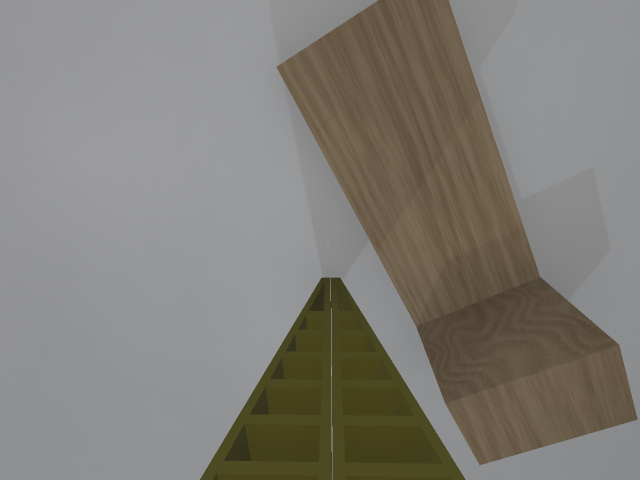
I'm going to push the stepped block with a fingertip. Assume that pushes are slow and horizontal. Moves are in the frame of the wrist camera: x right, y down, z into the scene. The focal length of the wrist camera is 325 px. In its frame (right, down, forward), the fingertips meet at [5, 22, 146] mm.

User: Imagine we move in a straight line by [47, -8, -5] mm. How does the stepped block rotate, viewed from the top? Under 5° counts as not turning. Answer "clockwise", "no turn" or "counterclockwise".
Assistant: clockwise

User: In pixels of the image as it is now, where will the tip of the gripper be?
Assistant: [439, 272]

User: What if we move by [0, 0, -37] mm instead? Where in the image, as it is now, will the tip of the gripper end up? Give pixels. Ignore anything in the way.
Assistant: [334, 306]
